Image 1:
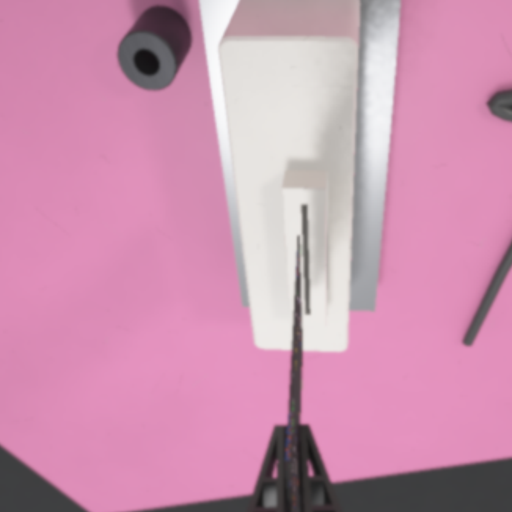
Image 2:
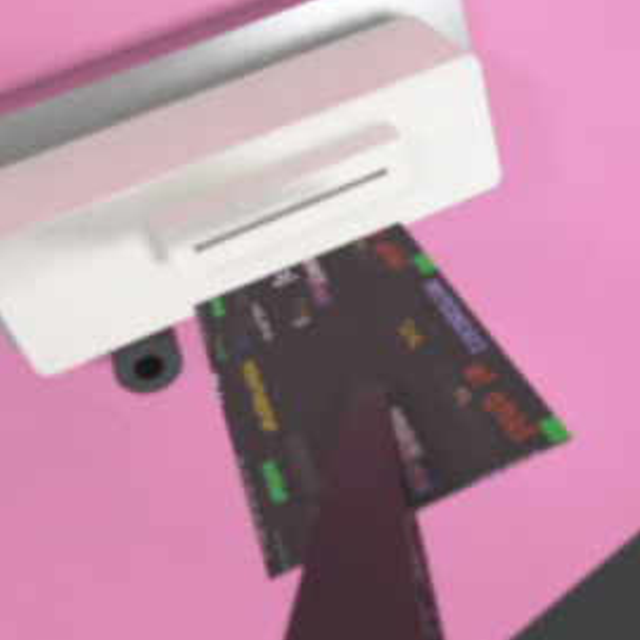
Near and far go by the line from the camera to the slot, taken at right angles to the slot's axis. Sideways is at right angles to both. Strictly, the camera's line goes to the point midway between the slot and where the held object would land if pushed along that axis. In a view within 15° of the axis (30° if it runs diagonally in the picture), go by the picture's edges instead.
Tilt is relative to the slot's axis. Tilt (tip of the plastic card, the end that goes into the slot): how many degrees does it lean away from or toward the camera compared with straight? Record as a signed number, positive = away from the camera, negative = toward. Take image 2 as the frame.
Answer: 3°

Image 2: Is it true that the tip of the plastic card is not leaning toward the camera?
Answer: Yes

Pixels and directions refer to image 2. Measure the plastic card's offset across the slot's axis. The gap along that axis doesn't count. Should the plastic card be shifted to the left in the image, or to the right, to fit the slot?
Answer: It should be shifted to the right.

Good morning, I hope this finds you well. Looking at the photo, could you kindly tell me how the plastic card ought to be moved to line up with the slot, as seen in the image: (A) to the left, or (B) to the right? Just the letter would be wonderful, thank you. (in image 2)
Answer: B
